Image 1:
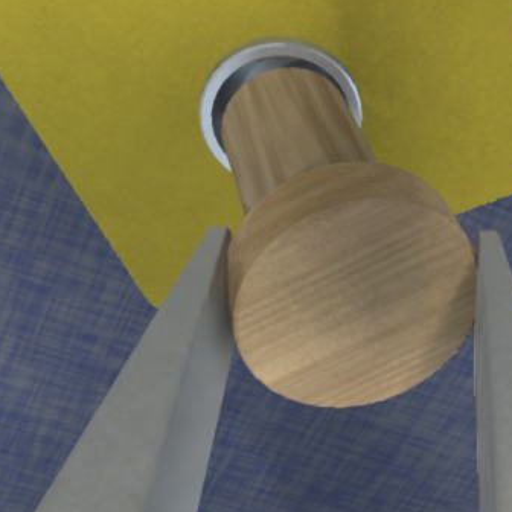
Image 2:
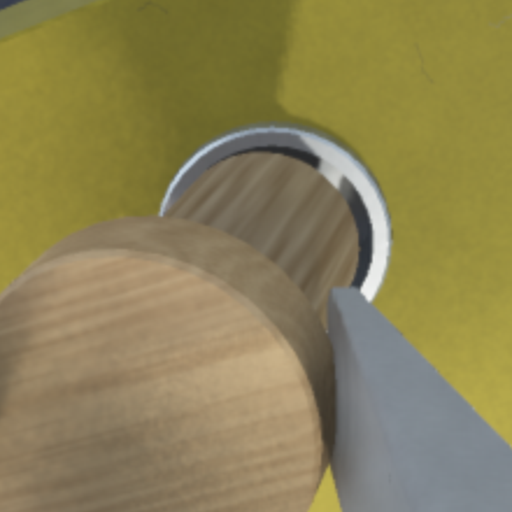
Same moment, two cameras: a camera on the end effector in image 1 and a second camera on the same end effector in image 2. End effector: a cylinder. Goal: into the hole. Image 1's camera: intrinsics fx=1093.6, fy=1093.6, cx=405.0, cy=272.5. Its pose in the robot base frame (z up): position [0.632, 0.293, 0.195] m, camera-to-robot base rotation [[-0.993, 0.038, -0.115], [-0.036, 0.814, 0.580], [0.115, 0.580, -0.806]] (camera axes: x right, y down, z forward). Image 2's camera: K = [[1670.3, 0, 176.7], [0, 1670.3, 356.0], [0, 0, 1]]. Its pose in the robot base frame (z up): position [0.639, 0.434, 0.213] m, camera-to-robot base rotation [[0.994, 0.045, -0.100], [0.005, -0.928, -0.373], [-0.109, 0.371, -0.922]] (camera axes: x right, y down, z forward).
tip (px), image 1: [286, 127]
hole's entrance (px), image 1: [281, 119]
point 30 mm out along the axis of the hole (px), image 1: [286, 219]
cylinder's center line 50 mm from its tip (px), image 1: [360, 307]
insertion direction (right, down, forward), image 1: [-0.12, -0.58, 0.81]
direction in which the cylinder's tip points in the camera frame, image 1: [-0.27, -0.56, 0.79]
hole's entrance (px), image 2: [273, 243]
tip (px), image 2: [265, 243]
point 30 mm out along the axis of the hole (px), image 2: [255, 341]
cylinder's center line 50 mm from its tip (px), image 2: [134, 429]
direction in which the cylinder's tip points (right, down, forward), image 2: [0.27, -0.37, 0.89]
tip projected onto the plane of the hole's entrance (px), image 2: [266, 238]
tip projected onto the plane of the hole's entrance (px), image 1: [285, 122]
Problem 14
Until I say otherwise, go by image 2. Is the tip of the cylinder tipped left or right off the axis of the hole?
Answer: right
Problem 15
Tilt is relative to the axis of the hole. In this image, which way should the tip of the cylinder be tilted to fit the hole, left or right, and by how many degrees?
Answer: Left, 9 degrees
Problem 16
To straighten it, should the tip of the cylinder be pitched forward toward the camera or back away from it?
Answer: The tip should be pitched back away from the camera.
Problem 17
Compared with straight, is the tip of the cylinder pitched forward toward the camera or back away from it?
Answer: The tip is pitched forward toward the camera.
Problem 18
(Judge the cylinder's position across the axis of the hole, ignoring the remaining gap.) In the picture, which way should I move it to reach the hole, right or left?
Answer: right
